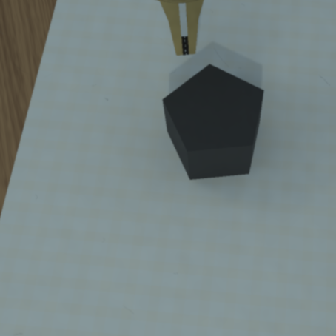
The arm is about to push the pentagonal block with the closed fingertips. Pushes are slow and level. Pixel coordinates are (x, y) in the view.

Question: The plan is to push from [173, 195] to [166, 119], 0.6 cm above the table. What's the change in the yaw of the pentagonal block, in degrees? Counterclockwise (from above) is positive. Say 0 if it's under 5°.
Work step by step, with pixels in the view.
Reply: In the view, it goes mostly up.
The center of mass is at [215, 125]. Projected to the push's height, it's at [215, 136].
The push's line passes left of the center of mass.
Pushing up, left of the center of mass, turns it clockwise.
Answer: -15
